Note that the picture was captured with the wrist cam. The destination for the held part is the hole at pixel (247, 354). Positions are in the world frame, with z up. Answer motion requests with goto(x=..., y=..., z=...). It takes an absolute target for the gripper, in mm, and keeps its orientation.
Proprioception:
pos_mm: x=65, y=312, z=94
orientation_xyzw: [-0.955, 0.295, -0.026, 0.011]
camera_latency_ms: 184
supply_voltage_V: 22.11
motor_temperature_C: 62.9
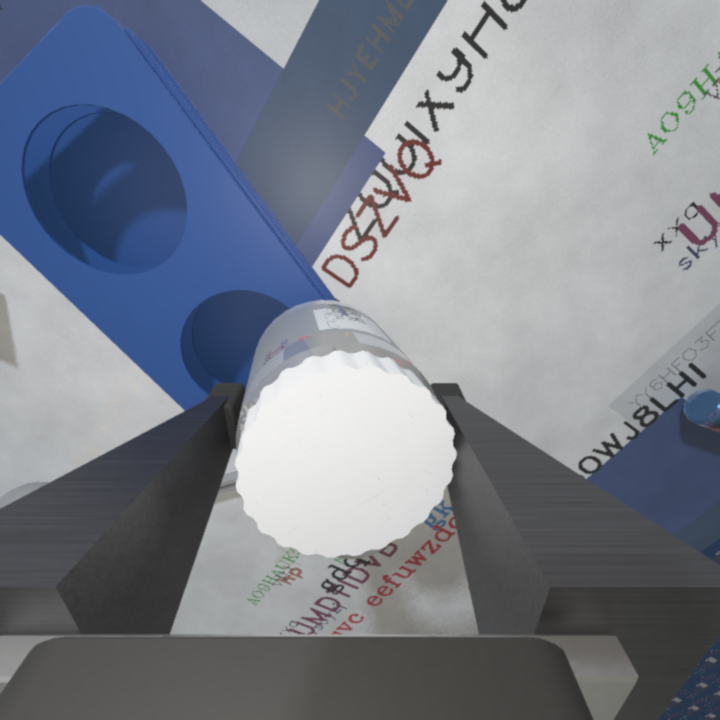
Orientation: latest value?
[-0.955, 0.295, -0.026, 0.011]

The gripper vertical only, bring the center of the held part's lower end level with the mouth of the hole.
goto(x=65, y=312, z=79)
